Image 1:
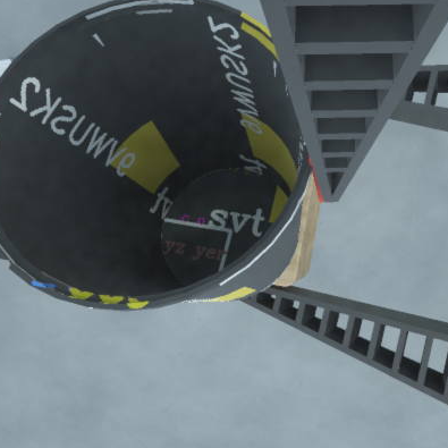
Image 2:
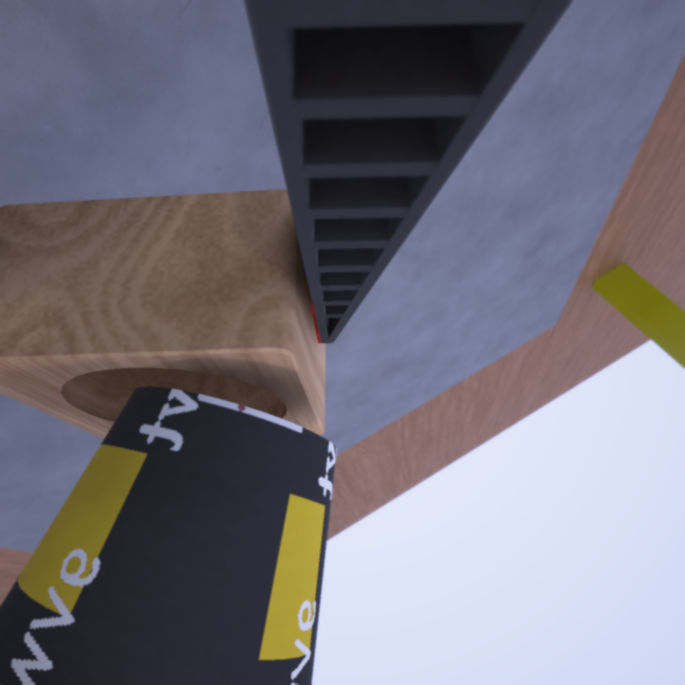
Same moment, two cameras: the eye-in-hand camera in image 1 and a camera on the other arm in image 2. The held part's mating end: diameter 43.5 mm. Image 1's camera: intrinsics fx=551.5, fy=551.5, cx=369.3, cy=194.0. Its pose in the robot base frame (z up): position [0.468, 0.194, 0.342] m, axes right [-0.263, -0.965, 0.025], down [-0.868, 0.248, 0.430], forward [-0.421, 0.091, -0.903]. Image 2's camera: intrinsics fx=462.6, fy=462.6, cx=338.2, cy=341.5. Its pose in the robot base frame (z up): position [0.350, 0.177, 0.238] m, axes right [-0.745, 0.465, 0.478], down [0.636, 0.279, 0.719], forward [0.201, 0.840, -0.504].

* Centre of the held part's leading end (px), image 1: [229, 231]
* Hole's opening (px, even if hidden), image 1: [218, 175]
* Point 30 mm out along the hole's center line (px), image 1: [187, 163]
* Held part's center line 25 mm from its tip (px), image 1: [208, 207]
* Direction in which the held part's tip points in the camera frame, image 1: [-0.01, 0.32, 0.95]
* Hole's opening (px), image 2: [180, 407]
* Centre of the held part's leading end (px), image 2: [237, 424]
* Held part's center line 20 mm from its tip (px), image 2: [204, 522]
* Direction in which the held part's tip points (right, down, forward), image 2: [0.24, -0.90, 0.37]
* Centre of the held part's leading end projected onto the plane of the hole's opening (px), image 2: [240, 393]
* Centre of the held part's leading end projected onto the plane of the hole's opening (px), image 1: [235, 231]

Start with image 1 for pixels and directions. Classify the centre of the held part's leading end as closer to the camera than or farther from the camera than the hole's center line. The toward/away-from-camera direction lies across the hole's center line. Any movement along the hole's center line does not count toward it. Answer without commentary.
Closer

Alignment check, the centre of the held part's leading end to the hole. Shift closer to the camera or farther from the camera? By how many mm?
9.9 mm farther

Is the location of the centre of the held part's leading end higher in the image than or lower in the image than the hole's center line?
Lower

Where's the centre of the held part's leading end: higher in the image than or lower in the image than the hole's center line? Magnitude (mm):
16.4 mm lower

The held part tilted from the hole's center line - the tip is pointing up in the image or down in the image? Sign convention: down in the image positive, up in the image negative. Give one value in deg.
14

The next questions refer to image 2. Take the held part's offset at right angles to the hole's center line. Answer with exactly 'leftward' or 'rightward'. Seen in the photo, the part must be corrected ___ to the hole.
leftward

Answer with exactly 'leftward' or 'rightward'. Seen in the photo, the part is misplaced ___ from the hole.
rightward
